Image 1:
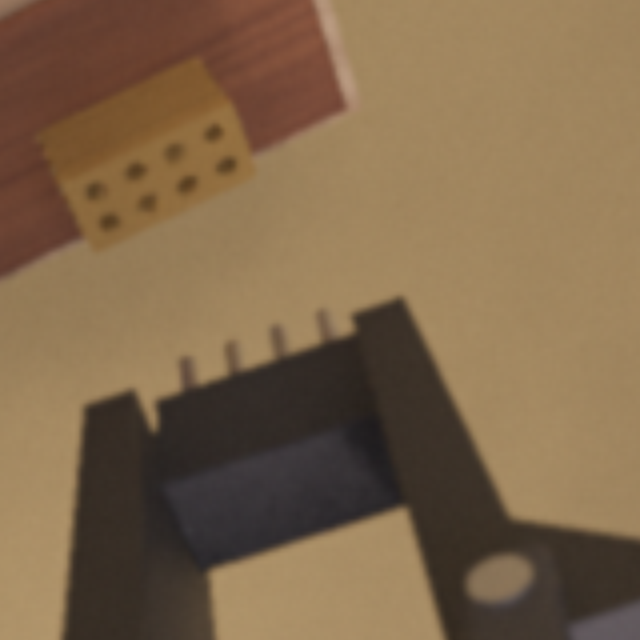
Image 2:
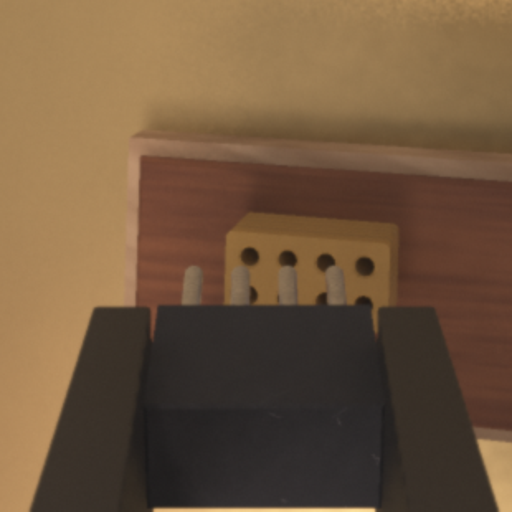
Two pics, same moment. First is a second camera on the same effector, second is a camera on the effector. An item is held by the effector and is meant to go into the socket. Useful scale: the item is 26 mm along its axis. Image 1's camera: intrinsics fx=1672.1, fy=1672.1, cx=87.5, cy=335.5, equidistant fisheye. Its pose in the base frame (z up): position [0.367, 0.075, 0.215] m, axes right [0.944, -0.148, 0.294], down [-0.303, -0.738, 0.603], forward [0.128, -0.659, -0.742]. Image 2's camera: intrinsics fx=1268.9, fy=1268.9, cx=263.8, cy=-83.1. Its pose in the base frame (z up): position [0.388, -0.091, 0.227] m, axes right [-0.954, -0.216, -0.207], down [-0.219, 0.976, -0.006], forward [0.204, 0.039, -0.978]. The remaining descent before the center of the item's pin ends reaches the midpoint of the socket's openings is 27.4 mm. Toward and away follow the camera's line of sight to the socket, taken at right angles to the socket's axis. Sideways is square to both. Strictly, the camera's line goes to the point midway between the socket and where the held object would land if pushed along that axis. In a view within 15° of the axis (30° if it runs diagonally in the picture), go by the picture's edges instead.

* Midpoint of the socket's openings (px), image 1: [162, 179]
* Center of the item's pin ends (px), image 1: [263, 359]
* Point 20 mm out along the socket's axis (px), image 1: [223, 279]
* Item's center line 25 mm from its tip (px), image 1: [287, 489]
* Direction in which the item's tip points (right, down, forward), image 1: [0.00, -0.47, 0.88]
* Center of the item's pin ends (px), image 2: [264, 294]
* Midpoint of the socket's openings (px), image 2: [305, 281]
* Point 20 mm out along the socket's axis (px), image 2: [275, 329]
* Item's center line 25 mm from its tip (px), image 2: [264, 450]
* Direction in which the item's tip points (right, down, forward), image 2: [0.00, -0.28, 0.96]
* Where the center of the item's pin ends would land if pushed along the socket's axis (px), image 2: [307, 234]
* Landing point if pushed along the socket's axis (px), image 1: [177, 217]
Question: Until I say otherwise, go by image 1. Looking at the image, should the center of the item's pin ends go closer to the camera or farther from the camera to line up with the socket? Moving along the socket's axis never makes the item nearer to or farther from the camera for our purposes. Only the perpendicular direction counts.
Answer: Closer
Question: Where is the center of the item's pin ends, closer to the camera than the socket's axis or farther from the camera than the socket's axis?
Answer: Farther
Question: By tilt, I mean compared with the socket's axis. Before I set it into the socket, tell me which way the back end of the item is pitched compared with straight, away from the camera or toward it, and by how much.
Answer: Toward the camera by 17.8°
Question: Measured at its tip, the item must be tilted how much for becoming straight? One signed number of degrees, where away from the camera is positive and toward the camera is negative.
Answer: -17.8°
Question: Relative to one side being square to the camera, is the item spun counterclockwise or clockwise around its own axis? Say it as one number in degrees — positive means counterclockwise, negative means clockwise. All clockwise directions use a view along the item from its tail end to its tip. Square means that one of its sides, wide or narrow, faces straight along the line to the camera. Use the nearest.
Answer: +9.3
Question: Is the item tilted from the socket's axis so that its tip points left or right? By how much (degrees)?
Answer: Right, 9.8°
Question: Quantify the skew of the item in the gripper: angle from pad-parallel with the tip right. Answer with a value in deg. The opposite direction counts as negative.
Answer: 0.0
